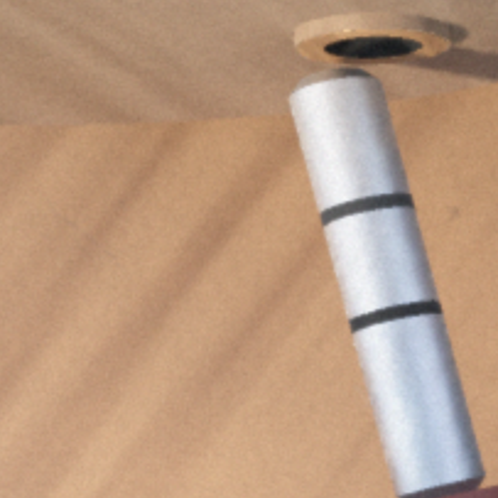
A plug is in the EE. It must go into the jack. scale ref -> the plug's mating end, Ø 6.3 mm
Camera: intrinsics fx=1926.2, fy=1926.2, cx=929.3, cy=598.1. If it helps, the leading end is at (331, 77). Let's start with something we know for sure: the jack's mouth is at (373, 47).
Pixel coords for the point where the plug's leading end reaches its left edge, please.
(299, 83)

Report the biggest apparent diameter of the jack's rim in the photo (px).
99 px

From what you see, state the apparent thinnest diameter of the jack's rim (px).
23 px

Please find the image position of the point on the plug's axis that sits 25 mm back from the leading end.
(426, 430)

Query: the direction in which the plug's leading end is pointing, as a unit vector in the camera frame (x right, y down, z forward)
[-0.24, -0.97, -0.08]

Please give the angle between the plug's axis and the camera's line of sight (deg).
76 degrees

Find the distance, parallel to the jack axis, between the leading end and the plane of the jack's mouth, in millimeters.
1.8 mm

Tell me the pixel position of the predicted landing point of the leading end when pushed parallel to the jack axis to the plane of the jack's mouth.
(329, 51)

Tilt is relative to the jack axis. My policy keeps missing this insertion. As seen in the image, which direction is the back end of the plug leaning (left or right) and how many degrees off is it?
Right, 8 degrees

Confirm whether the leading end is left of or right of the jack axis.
left

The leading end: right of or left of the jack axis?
left

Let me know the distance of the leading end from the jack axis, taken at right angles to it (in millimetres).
3.1 mm
